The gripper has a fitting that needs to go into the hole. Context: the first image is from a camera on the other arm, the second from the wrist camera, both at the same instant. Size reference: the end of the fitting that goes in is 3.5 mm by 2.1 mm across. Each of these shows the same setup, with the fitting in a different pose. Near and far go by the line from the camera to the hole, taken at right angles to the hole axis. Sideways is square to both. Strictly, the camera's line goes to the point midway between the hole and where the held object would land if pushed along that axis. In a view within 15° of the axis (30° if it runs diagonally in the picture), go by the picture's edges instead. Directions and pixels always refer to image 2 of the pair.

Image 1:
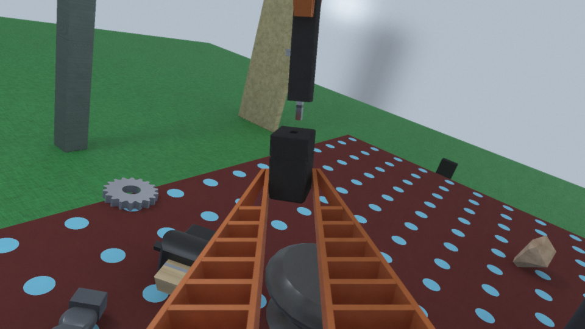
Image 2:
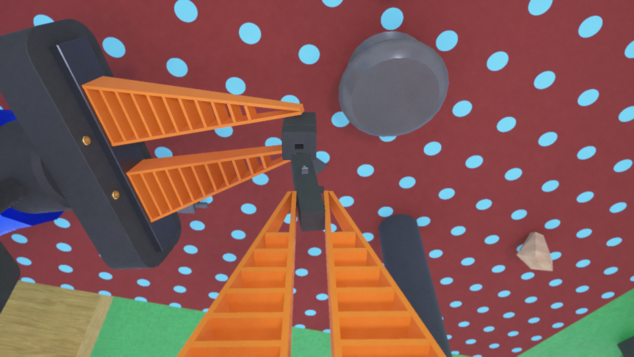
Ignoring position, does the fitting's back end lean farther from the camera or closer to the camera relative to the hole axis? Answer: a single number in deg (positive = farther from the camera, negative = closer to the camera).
-1
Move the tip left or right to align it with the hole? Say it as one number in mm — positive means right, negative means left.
0
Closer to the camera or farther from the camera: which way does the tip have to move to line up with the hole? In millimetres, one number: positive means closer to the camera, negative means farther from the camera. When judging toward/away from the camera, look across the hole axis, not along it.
2
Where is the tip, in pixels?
[299, 154]
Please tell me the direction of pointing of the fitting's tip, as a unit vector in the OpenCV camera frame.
[-0.13, -0.50, 0.85]

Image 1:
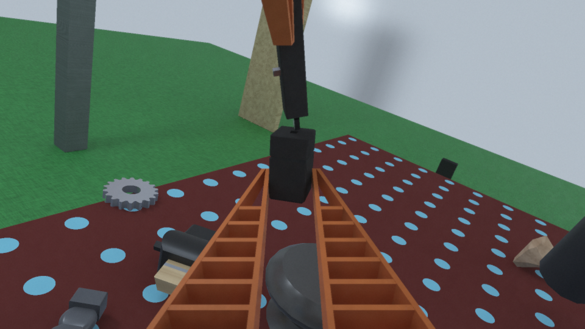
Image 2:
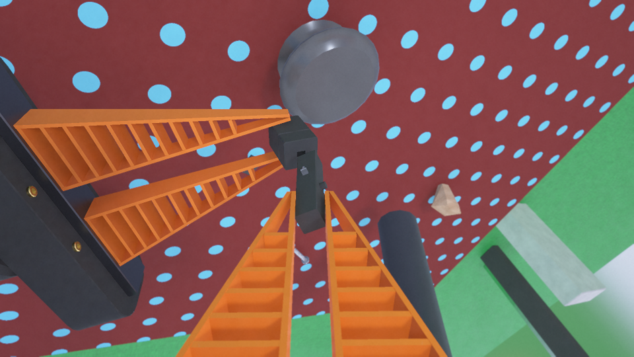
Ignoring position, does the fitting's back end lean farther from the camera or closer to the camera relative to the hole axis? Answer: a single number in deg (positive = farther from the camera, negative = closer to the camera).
-14
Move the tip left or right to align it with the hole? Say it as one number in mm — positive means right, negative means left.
-3
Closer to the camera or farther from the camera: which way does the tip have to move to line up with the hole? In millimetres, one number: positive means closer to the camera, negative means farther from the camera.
2
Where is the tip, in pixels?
[310, 153]
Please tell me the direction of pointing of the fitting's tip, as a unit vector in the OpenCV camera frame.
[-0.01, -0.52, 0.86]

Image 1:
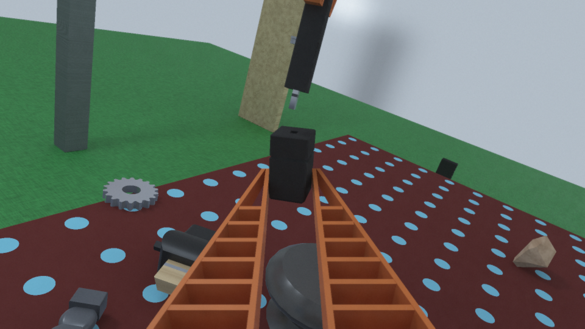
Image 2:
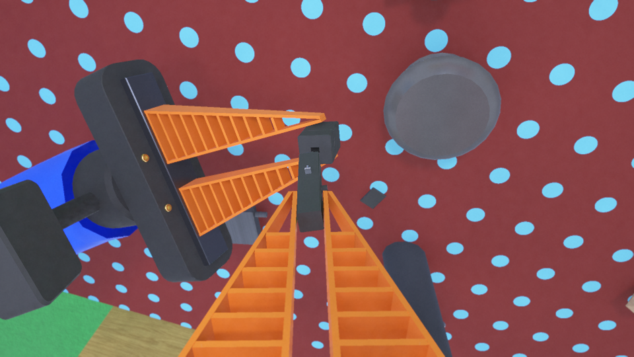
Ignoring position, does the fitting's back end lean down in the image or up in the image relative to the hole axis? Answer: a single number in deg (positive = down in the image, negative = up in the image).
8
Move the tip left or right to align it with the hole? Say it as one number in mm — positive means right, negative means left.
1
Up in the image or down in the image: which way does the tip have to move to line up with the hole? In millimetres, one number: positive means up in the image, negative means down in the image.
-1
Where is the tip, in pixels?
[310, 153]
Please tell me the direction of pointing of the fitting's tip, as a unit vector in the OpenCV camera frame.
[-0.01, -0.52, 0.86]

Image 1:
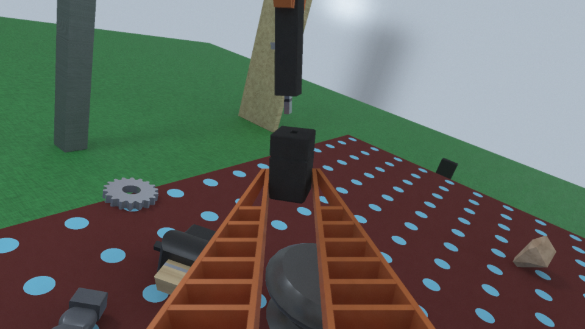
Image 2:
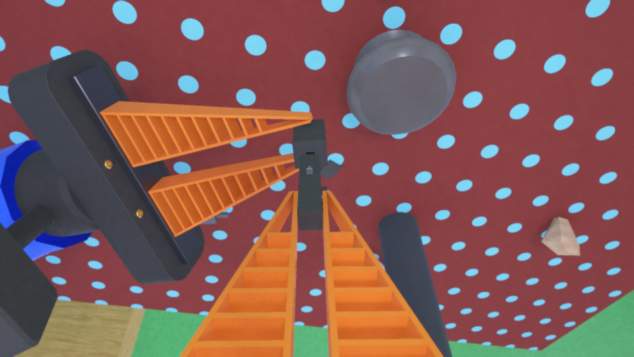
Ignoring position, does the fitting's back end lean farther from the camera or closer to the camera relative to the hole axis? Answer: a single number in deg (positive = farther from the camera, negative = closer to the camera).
-2
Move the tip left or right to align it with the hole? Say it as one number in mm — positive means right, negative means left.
0
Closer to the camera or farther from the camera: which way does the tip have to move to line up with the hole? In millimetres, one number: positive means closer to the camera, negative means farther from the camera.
-3
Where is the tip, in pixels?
[310, 156]
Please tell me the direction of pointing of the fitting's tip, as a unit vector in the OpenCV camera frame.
[-0.01, -0.49, 0.87]

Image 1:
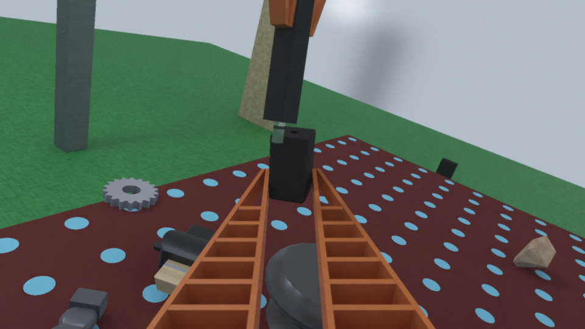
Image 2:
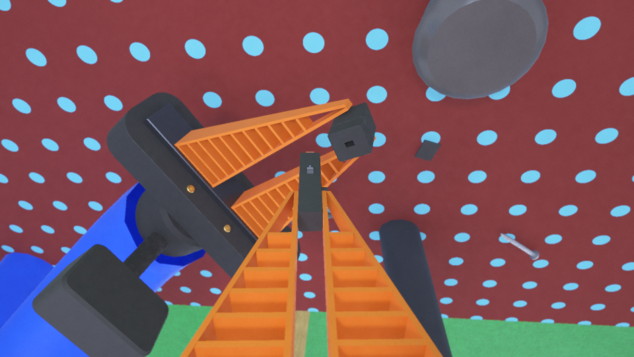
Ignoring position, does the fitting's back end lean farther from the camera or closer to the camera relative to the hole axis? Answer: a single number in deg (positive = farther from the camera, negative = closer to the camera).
-6
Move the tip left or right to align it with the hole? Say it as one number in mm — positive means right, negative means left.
15
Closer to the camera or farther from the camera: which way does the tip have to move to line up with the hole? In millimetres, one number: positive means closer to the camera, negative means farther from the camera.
11
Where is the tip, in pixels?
[310, 153]
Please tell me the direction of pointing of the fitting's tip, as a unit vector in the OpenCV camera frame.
[-0.01, -0.52, 0.86]
